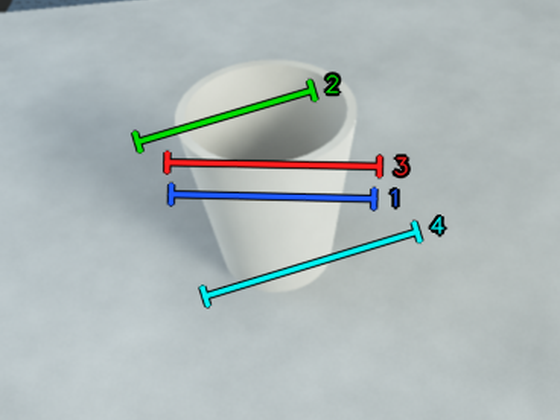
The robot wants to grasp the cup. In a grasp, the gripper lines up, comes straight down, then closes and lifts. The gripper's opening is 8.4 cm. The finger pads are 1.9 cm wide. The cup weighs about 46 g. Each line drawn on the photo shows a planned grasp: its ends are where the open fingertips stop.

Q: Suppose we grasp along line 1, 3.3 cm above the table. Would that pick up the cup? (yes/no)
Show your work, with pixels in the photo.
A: Open fingertips: (171, 194) and (374, 198)
Way in: clear.
The fingers overlap it by 4.3 cm from their tips.
Width at the pads: 6.6 cm
Once gripped, the pads press on it head-on.
Weight: about 46 g
Center of mass: (272, 191), 0.0 cm horizontally from the middle of where it's gripped
The pads can hold that.
Answer: yes
